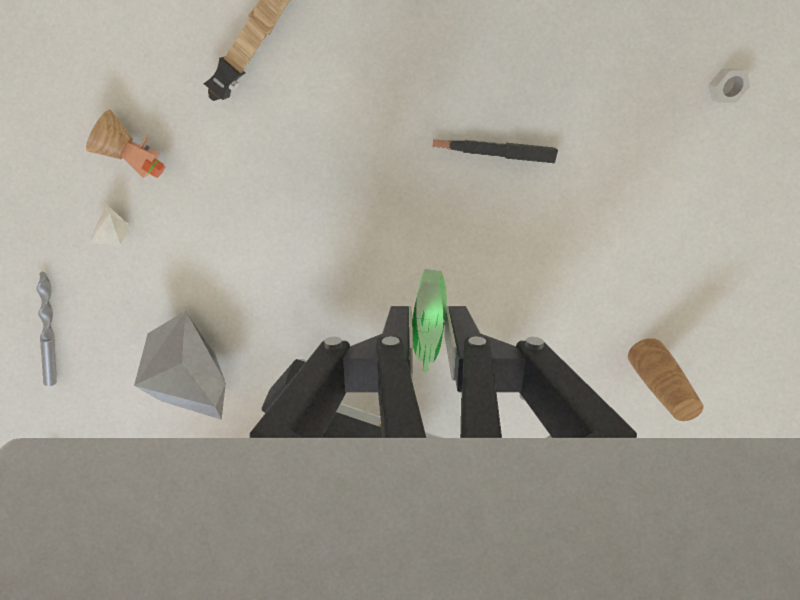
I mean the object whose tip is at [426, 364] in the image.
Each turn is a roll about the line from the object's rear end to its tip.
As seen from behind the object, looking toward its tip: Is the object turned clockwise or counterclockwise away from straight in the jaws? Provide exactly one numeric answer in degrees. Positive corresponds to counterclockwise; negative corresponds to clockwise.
-10
